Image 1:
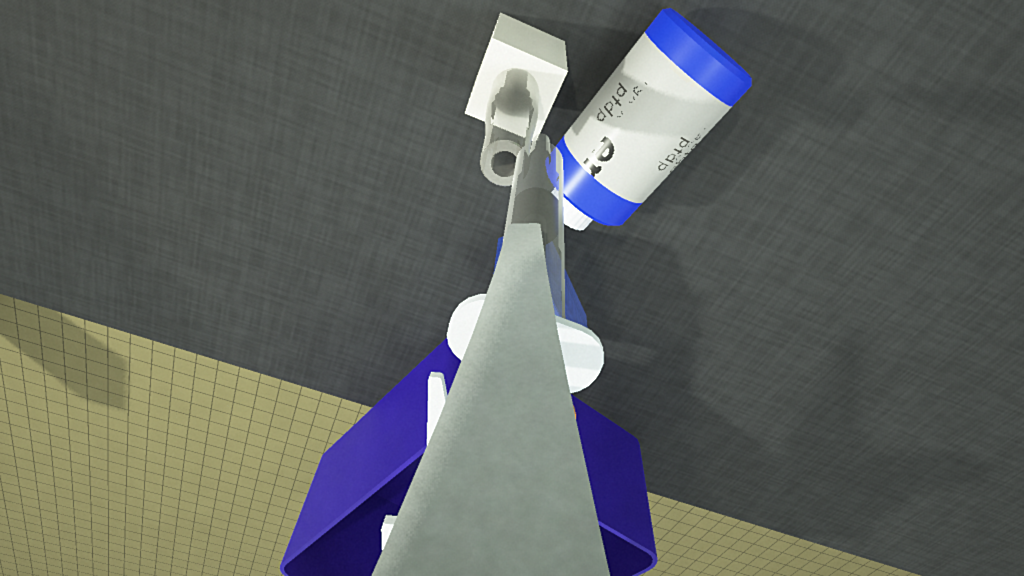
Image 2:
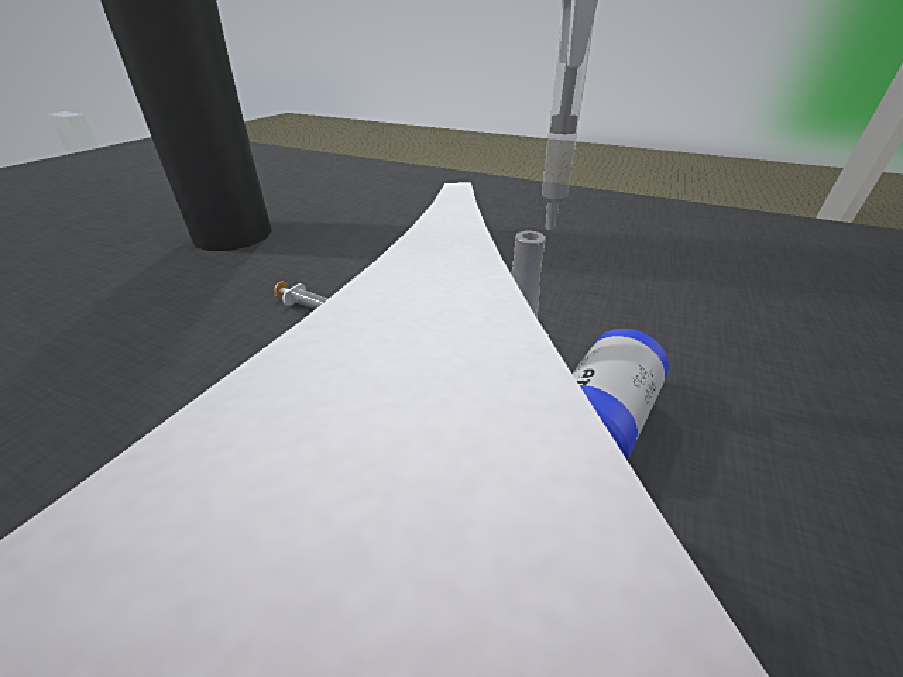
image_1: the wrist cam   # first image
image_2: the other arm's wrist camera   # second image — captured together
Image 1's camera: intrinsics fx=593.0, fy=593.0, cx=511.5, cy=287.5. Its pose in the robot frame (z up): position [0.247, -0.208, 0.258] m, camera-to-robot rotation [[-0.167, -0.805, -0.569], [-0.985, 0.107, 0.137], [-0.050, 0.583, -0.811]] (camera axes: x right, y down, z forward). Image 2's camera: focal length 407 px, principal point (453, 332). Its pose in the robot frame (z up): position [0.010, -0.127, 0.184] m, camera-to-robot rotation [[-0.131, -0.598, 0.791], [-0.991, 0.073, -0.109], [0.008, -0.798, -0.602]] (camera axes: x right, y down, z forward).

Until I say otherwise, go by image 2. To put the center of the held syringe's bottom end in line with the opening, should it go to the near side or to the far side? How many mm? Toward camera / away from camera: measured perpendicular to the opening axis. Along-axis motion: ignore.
9 mm to the near side

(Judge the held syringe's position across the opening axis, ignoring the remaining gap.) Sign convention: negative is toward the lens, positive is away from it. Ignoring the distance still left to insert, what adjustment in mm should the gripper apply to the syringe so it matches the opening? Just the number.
-9

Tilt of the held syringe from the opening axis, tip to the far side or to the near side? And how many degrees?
2° to the near side

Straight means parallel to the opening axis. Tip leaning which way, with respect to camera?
Toward the camera.

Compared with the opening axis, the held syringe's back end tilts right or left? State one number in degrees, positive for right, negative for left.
-1

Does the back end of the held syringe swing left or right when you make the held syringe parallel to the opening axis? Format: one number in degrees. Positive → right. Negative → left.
+1
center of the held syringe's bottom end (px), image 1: (541, 141)
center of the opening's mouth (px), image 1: (504, 164)
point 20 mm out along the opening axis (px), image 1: (499, 197)
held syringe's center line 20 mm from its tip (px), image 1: (538, 170)
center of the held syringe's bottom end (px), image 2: (550, 228)
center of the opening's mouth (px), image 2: (530, 236)
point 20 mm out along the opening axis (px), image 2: (536, 193)
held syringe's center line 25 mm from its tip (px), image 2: (557, 173)
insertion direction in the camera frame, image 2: [-0.01, 0.80, 0.60]
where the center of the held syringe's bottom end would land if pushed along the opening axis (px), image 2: (549, 230)
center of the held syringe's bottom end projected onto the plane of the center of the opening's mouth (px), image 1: (541, 139)

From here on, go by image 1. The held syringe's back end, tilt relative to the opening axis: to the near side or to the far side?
near side

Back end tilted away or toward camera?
toward

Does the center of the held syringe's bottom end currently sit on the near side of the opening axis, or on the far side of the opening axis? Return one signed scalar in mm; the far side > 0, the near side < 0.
-8
